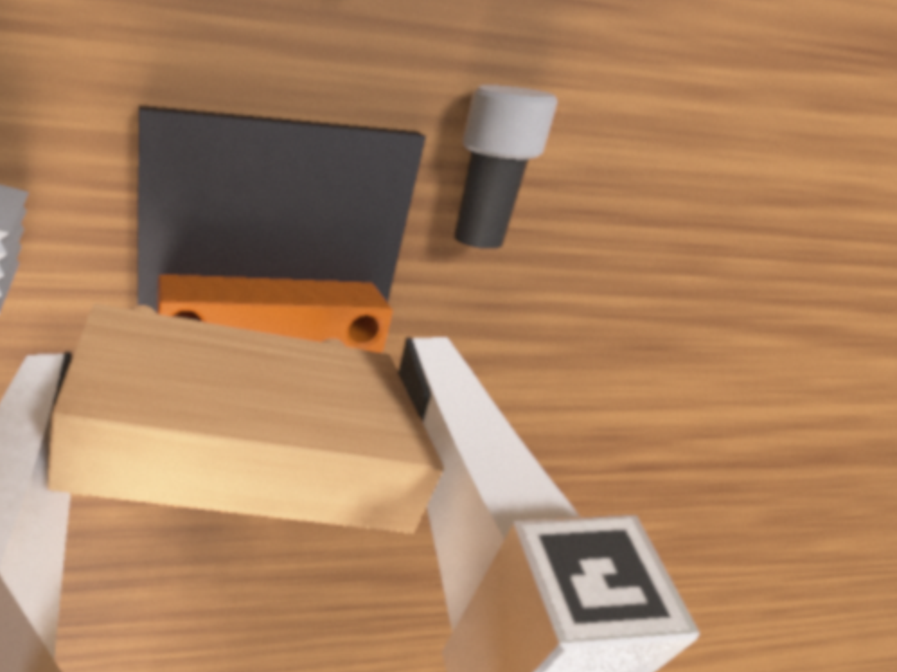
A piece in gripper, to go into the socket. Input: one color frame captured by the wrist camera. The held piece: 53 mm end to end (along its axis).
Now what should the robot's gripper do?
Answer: Swing the piece's rear end 5 degrees to the right and 2 degrees further from the camera, pivoting on its leading end. Twist it 7 degrees anticlockwise, as seen from its rear end. Move the piece 9.8 mm to the right and 5.0 mm further from the camera. Then slide it straight in.
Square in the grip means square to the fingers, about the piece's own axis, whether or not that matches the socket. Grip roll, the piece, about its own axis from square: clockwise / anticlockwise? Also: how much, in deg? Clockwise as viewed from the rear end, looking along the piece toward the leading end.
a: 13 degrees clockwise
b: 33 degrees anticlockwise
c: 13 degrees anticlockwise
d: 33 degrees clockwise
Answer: a
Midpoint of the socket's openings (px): (278, 328)
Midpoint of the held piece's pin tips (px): (238, 335)
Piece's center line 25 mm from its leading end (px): (243, 391)
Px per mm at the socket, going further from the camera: 3.5
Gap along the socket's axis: 5.7 mm
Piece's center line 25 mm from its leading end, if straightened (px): (254, 392)
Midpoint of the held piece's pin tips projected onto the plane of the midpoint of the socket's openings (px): (235, 325)
